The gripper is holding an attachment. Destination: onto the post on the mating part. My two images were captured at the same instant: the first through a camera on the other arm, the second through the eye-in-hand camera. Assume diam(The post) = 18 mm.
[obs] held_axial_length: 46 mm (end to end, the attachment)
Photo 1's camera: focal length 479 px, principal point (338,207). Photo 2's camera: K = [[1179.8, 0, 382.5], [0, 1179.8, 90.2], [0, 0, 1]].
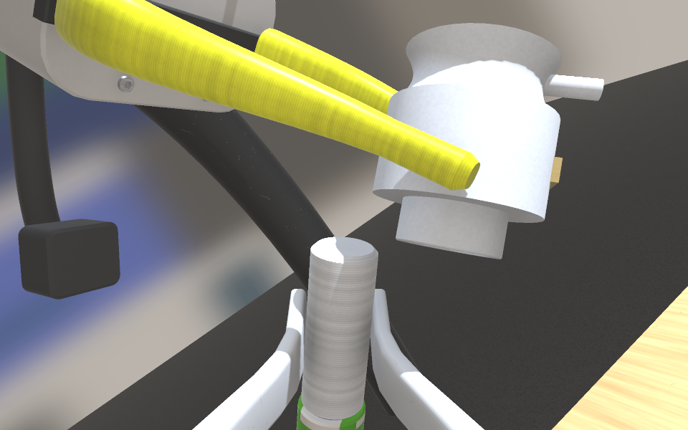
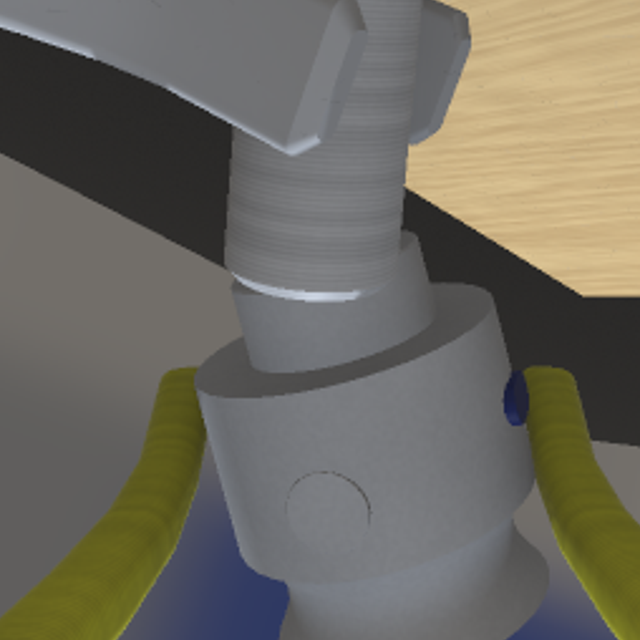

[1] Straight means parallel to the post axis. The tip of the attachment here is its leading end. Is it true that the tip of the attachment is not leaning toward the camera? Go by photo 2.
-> Yes

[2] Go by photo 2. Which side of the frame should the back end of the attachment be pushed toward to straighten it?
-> Left

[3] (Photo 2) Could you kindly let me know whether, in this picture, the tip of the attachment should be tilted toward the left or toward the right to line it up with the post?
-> The tip should be tilted toward the right.

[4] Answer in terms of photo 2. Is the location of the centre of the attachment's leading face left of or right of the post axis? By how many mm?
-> Right, 1.4 mm

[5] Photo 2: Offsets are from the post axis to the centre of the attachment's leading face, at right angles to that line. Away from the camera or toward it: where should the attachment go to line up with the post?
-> Toward it

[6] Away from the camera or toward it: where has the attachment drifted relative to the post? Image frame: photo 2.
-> Away from it
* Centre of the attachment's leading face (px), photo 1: (447,249)
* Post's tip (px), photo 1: (344,246)
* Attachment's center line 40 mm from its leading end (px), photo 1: (475,85)
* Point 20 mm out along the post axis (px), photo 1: (351,171)
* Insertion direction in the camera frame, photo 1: [-0.07, 0.96, 0.26]
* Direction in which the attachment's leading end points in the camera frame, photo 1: [-0.19, 0.98, -0.07]
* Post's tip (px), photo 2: (309,277)
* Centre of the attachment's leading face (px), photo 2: (323,258)
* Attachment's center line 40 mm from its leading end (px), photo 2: (401,553)
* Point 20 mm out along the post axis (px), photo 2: (294,458)
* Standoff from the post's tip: 5.7 mm
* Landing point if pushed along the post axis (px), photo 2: (327,215)
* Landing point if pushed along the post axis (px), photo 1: (444,271)
